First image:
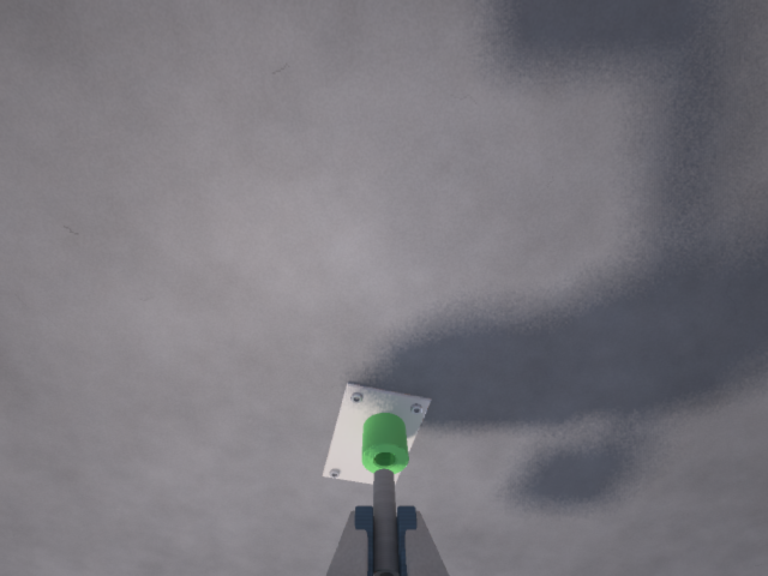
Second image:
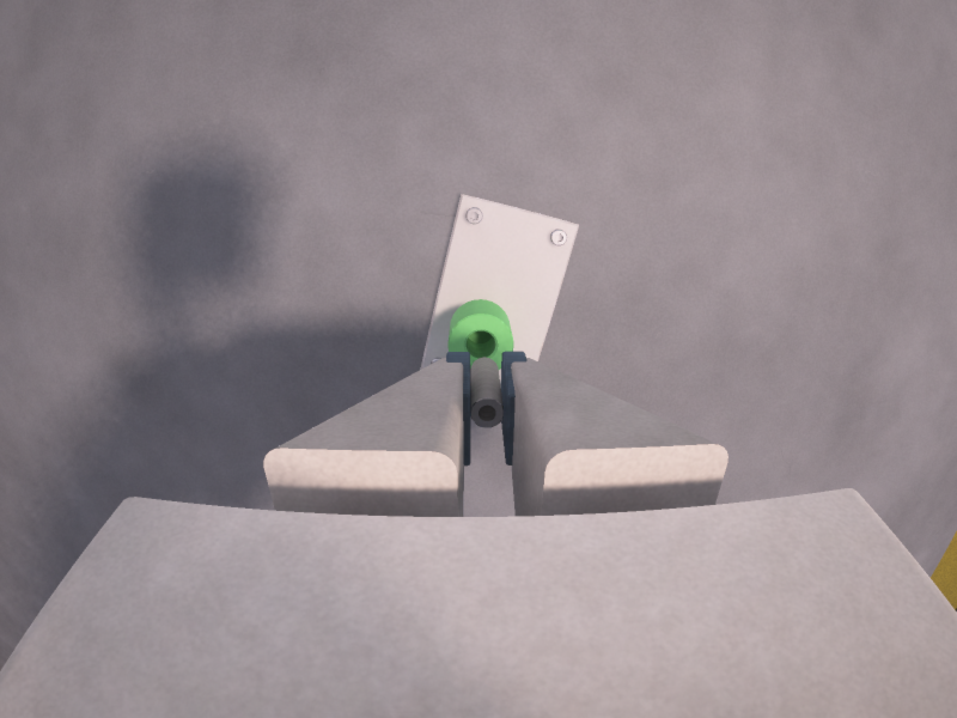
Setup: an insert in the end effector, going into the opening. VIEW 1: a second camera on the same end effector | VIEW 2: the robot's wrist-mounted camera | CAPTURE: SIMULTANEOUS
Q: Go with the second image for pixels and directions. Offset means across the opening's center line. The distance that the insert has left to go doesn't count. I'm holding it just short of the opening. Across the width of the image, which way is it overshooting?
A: To the right.
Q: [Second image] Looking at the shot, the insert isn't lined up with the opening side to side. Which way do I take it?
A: Left
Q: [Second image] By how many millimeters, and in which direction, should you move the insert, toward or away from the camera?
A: 4 mm toward the camera
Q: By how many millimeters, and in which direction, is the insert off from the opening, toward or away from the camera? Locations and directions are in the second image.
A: 4 mm away from the camera
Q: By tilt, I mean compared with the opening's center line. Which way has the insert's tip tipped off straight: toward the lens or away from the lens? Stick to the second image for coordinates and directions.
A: Away from the lens, by 4°.
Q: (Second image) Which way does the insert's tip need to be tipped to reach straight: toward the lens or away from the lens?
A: Toward the lens, by 4°.
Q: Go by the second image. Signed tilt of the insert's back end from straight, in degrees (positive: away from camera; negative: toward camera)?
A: -4°
